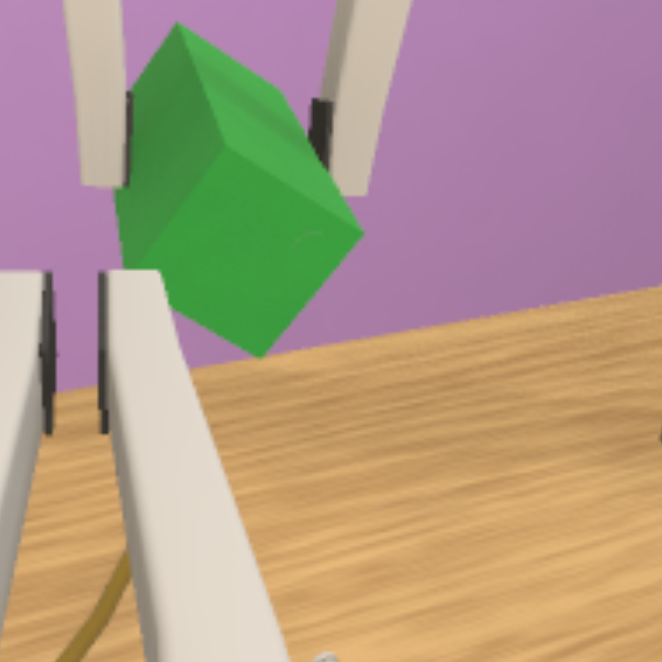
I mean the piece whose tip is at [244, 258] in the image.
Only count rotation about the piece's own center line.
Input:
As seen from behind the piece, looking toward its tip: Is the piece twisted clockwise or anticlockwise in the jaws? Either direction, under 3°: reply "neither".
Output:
anticlockwise
